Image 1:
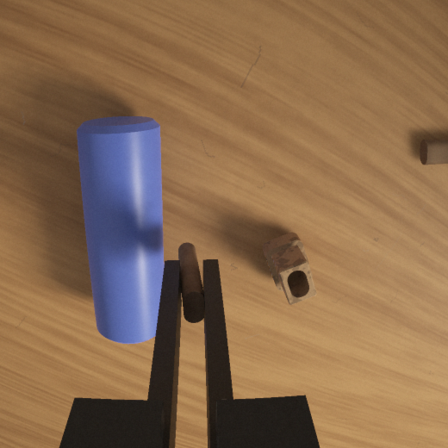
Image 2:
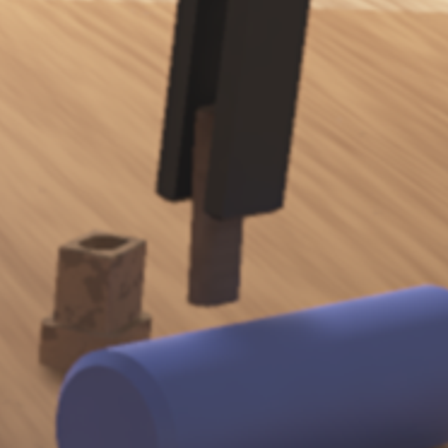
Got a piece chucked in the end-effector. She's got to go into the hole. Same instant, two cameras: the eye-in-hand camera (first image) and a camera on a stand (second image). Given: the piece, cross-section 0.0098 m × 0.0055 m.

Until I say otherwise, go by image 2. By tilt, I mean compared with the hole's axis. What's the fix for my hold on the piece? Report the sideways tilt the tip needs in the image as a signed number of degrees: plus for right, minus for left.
-2°
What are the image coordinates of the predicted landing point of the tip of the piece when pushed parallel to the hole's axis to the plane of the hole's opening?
[212, 312]
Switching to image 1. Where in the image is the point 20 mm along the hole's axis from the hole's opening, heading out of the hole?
[314, 316]
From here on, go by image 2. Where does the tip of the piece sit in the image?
[213, 301]
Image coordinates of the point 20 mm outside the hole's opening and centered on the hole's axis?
[112, 127]
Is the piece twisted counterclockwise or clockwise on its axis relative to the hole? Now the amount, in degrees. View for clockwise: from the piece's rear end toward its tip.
clockwise, 21°
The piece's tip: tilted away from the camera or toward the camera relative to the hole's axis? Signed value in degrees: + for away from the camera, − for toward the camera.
-1
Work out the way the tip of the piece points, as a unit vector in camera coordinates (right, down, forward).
[-0.06, 0.92, 0.38]
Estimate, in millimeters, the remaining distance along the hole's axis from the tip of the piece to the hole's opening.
1.9 mm
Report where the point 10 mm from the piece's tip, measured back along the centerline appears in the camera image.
[216, 240]
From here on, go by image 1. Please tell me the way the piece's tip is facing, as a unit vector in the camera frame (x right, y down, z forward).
[-0.01, -0.38, 0.93]
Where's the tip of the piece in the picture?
[187, 256]
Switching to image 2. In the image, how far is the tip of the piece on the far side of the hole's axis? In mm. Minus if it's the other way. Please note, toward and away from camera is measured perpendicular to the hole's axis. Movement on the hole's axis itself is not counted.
-35.7
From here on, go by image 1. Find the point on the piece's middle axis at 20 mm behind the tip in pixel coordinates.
[191, 286]
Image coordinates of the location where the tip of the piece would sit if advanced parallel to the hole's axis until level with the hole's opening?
[187, 253]
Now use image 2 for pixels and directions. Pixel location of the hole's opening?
[103, 242]
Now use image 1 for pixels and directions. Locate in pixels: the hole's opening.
[298, 284]
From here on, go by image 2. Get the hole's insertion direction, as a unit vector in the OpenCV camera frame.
[-0.10, 0.91, 0.39]
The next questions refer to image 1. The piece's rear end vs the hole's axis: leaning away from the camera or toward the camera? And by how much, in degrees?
0°
